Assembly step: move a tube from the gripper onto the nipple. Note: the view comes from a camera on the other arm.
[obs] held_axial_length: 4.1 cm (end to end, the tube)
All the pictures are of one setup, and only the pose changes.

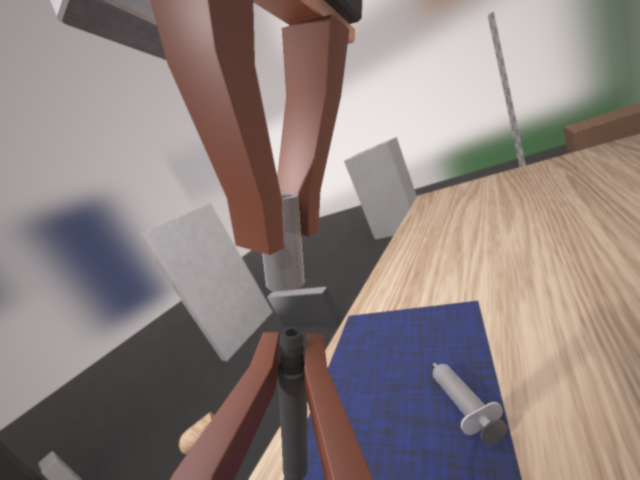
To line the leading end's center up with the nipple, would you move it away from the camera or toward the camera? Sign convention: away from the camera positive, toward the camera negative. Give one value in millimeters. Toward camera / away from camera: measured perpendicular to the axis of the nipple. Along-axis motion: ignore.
-1.7
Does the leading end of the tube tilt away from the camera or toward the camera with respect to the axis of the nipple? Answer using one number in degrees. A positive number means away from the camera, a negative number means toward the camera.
-2
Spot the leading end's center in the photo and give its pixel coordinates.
(285, 283)

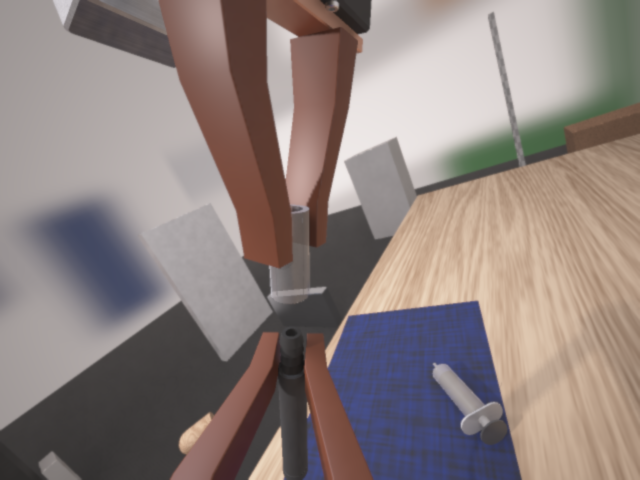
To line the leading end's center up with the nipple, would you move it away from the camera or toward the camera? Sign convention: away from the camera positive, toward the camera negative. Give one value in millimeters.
0.0
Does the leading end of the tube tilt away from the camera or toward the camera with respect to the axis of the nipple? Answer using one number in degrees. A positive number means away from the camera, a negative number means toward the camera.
0
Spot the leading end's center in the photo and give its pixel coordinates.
(290, 293)

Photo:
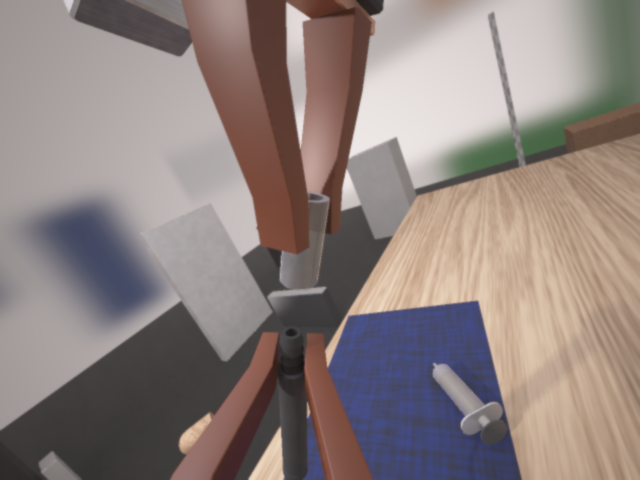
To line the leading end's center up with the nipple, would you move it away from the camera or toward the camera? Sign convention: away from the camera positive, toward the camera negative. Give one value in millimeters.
-2.4
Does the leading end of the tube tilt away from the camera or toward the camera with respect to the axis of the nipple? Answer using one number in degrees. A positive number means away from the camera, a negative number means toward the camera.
4
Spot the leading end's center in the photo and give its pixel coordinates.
(298, 280)

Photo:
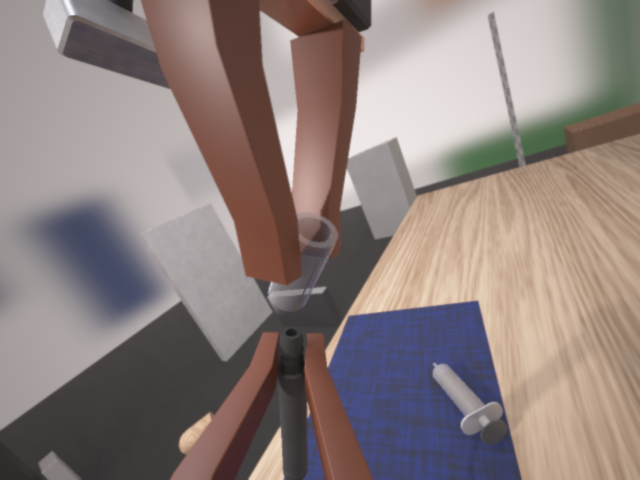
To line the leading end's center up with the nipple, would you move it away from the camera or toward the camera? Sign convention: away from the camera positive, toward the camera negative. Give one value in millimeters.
4.4
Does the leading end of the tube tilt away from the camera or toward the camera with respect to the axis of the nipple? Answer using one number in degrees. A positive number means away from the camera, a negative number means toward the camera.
26
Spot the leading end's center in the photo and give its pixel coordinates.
(288, 294)

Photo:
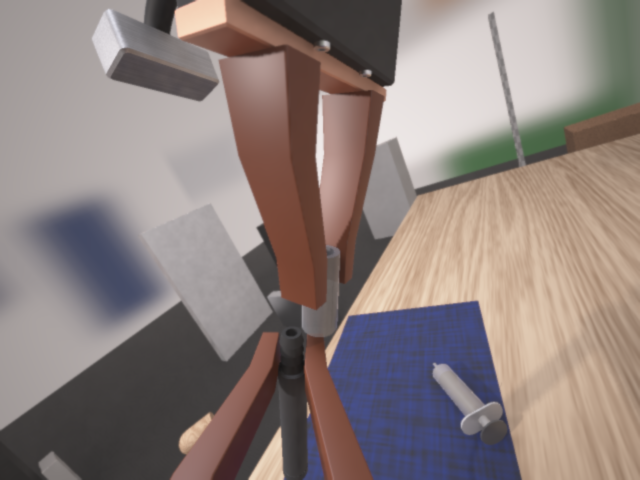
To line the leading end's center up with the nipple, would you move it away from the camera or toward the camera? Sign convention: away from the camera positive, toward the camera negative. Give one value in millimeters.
-2.5
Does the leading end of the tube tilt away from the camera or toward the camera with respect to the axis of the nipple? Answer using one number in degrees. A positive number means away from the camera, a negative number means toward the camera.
0
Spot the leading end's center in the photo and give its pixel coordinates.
(319, 325)

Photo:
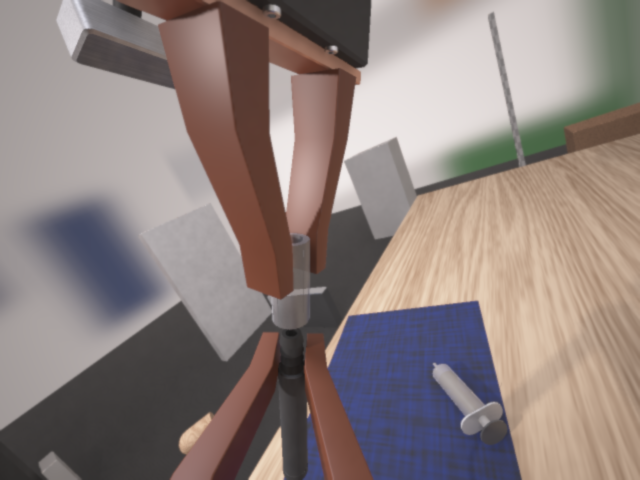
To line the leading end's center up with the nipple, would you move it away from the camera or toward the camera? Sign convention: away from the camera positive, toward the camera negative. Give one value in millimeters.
0.0
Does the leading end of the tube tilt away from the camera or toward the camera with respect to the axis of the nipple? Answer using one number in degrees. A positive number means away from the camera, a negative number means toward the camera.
0
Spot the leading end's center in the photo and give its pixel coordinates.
(291, 317)

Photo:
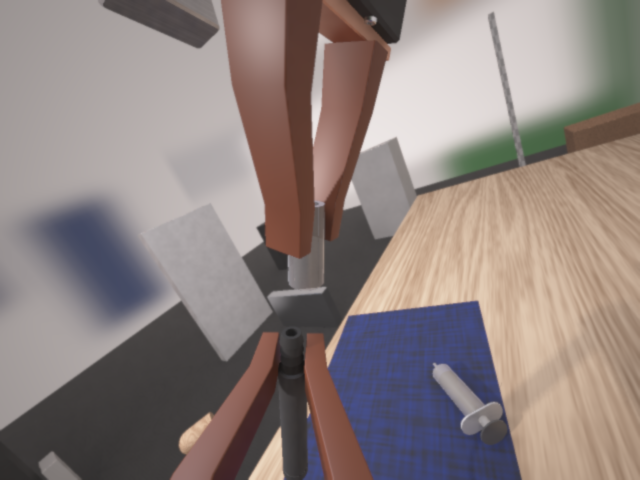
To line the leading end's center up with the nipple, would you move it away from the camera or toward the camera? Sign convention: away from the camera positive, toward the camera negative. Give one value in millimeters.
-11.1
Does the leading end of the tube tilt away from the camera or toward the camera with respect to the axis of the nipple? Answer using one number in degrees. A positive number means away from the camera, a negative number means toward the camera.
0
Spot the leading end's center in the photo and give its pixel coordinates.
(306, 282)

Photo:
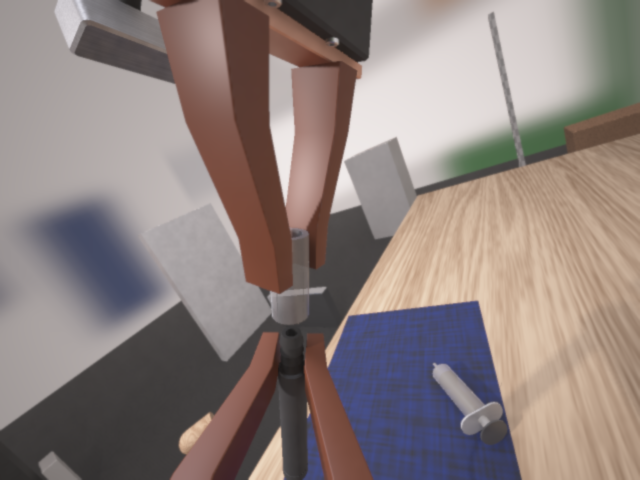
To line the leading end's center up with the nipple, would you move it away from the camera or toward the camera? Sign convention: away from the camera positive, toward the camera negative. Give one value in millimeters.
0.0
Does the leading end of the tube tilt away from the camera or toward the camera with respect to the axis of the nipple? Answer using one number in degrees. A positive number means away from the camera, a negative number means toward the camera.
0
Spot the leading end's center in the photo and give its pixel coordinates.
(290, 313)
